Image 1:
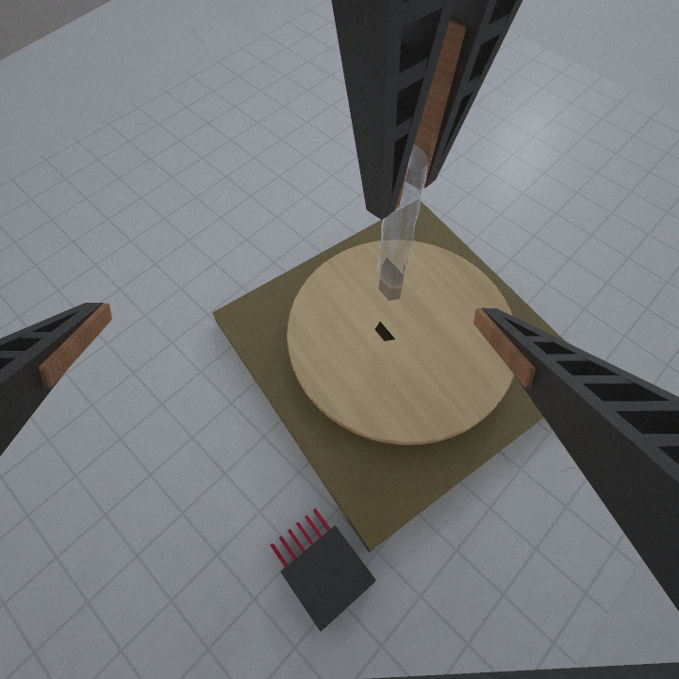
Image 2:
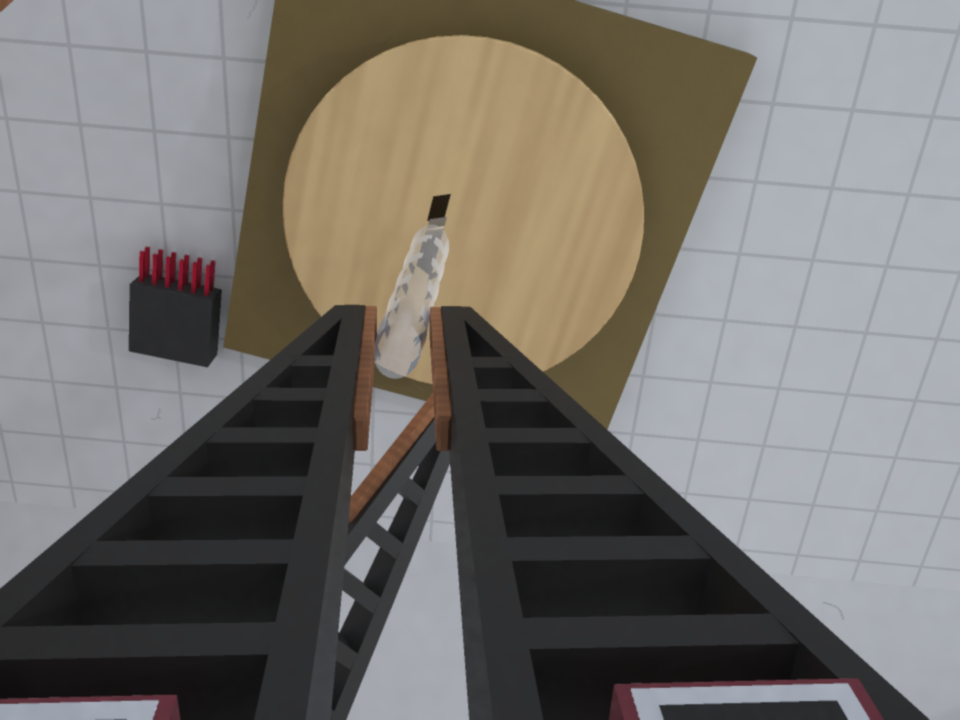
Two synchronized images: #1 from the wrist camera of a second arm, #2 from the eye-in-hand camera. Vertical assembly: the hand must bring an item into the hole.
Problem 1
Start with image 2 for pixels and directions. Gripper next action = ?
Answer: Shift the item 1 mm to the left and 2 mm away from the viewer. Then guide it straight in.
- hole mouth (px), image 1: x=383, y=332
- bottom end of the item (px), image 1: x=387, y=292
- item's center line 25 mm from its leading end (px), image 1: x=395, y=244
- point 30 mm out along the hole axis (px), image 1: x=391, y=287
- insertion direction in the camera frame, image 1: [0.00, 0.47, 0.89]
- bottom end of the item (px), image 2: x=434, y=233
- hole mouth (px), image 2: x=438, y=210
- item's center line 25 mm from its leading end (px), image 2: x=421, y=276
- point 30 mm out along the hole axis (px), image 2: x=423, y=253
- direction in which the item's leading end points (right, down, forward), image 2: [0.06, -0.45, 0.89]
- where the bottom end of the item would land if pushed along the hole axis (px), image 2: x=444, y=202
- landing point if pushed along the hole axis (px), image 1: x=382, y=327

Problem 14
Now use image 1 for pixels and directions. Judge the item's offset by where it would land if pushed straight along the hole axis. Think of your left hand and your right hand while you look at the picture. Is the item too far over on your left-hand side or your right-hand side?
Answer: It's too far over on the left-hand side.

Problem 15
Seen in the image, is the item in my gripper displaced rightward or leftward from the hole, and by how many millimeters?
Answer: Leftward, 1 mm
